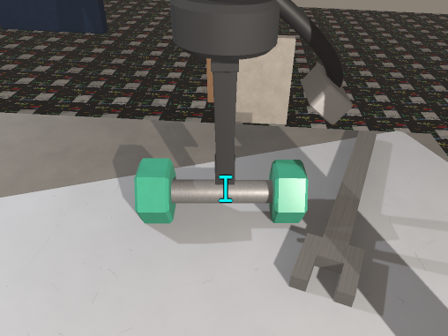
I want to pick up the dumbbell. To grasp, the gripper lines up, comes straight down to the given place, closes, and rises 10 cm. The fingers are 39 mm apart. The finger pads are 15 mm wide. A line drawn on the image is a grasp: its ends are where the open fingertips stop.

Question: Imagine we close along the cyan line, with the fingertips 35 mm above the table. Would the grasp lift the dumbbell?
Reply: No
